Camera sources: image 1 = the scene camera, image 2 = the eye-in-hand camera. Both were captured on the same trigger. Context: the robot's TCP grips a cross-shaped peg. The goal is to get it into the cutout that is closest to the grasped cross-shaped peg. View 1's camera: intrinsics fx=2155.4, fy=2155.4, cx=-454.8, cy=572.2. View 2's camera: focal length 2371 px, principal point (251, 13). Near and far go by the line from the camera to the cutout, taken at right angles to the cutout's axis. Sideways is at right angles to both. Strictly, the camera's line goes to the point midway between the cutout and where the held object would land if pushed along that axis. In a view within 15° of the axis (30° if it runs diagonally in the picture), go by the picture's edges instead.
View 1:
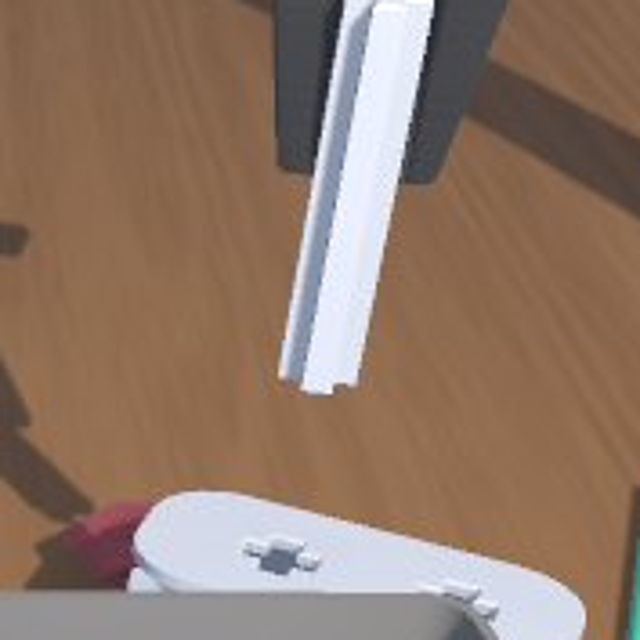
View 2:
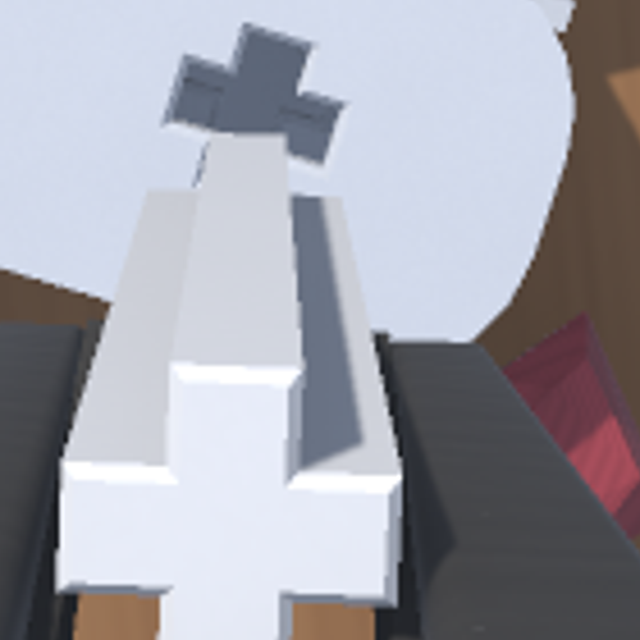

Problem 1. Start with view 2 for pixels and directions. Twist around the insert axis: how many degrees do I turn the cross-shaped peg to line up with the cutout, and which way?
15°, clockwise

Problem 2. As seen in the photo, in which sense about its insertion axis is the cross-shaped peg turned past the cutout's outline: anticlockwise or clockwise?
anticlockwise

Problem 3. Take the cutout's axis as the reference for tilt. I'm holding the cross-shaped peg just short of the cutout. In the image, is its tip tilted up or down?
Down

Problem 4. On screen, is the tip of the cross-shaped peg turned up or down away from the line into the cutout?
down

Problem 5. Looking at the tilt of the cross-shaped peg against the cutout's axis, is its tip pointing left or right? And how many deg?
1 deg left
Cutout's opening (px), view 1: (279, 554)
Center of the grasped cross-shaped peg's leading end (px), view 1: (316, 376)
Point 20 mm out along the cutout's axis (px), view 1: (296, 472)
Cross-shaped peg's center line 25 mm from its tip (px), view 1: (337, 266)
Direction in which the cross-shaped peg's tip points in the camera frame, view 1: [0.05, 0.81, 0.59]
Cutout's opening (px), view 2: (256, 116)
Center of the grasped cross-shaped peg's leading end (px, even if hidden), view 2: (243, 228)
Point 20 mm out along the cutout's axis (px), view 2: (250, 164)
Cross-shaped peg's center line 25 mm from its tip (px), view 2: (240, 290)
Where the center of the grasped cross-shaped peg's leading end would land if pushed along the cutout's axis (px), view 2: (255, 116)
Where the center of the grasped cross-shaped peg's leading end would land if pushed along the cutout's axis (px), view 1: (279, 554)
